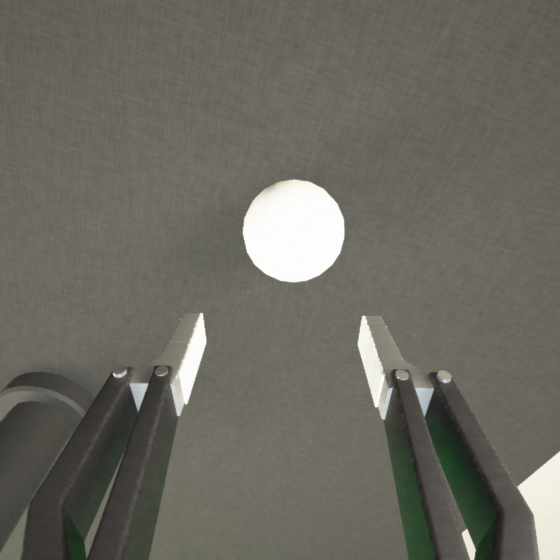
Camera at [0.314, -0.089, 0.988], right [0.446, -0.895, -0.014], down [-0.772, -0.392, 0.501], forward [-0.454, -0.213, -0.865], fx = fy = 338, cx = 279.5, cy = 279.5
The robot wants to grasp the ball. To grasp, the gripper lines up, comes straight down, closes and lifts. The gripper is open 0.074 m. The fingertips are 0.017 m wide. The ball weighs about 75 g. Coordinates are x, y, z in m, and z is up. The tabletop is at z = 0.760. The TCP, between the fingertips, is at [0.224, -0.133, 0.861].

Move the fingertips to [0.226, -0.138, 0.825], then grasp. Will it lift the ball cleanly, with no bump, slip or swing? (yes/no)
no

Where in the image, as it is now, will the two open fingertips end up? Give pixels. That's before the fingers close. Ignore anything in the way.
[226, 288] and [356, 289]

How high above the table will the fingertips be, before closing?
0.065 m
